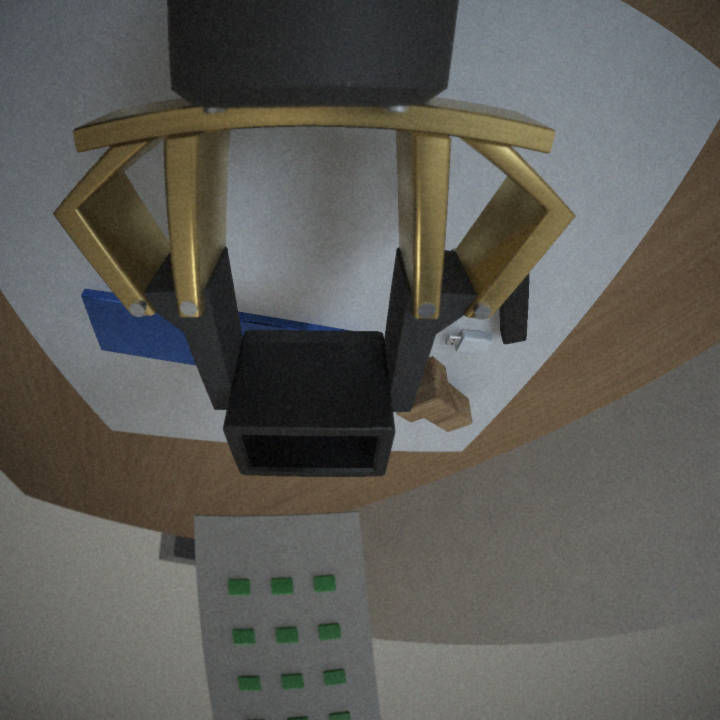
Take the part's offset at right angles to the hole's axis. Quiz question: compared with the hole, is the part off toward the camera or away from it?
Toward it

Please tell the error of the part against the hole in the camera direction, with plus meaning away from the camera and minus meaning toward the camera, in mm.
-8.0 mm

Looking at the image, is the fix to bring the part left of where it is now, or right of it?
The fix is to bring it right.

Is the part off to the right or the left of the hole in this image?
The left

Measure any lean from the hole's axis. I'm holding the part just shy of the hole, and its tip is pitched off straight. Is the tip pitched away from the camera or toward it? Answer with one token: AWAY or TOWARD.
TOWARD

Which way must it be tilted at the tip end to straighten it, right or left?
right

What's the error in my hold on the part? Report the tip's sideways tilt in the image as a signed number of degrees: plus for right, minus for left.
-6°
